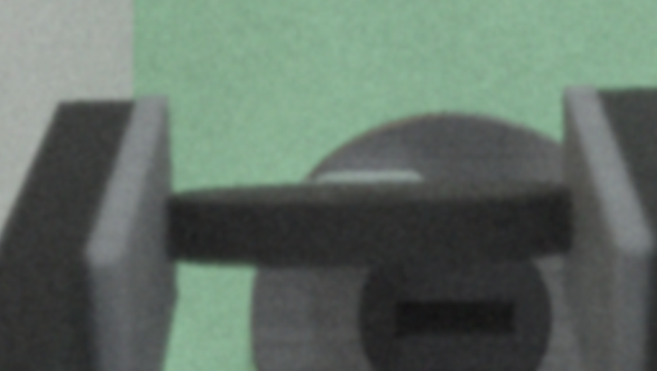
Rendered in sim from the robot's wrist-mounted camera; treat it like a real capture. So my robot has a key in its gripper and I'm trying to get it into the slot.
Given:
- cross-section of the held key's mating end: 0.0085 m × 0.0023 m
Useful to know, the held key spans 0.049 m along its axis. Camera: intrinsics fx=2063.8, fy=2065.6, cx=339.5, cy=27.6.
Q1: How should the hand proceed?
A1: Move the key 7.4 mm right and 9.8 mm down in the image. Then slide it straight in.
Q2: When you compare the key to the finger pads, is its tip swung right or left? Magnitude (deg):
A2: Left, 1°
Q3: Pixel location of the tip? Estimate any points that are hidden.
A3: [355, 187]
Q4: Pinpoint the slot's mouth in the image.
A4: [455, 318]
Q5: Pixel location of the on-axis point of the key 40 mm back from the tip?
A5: [369, 222]
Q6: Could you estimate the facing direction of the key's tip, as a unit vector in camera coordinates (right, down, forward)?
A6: [-0.01, 0.03, 1.00]
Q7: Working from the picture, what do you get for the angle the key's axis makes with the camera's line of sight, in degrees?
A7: 3°
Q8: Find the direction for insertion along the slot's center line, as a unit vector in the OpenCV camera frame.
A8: [0.01, 0.04, 1.00]
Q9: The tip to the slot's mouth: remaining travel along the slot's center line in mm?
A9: Hard to tell when looking along the axis: roughly 0 to 12 mm. A side view would settle it.
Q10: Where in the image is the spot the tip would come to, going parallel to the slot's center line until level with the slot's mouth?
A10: [355, 186]
